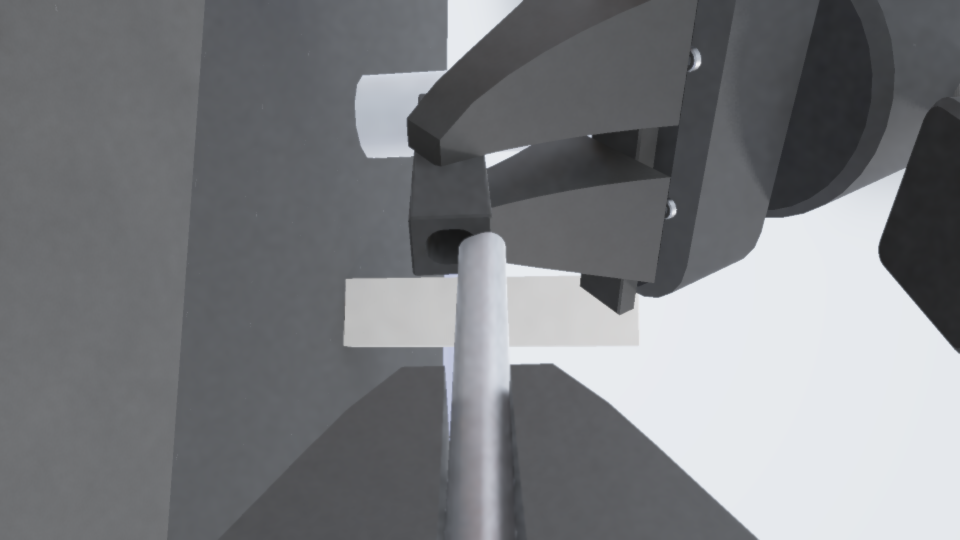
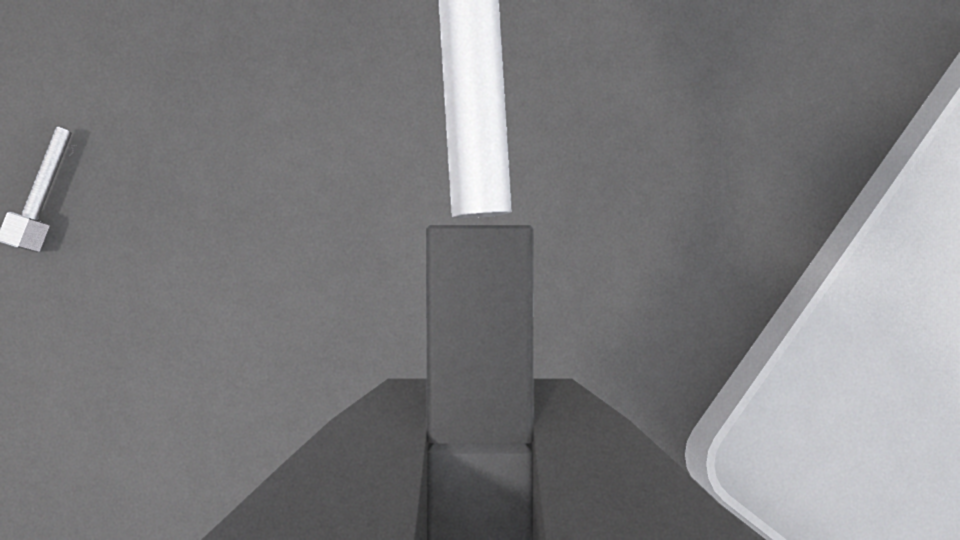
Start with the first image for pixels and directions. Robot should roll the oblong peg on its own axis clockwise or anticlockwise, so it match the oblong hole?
clockwise
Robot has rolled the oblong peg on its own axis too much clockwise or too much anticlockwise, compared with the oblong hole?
anticlockwise
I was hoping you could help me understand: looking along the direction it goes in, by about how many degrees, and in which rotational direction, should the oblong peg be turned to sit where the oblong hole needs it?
21° clockwise
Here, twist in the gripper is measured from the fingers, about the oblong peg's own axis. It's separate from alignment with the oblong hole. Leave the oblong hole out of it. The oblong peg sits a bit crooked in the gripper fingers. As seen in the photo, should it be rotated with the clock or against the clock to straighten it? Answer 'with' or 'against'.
with
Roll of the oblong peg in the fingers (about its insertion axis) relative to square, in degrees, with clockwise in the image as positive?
-21°
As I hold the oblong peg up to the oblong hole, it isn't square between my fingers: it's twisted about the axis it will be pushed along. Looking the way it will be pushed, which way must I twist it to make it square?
Clockwise
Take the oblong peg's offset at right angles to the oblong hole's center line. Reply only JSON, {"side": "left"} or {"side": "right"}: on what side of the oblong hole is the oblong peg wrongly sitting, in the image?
{"side": "right"}
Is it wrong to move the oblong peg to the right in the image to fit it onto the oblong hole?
Yes
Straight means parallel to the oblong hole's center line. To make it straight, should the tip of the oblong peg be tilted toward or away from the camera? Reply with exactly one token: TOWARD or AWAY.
AWAY
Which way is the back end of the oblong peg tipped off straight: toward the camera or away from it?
The back end is tipped away from the camera.
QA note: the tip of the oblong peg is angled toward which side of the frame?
Right
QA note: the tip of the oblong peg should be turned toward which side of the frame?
Left
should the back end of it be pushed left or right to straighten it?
right
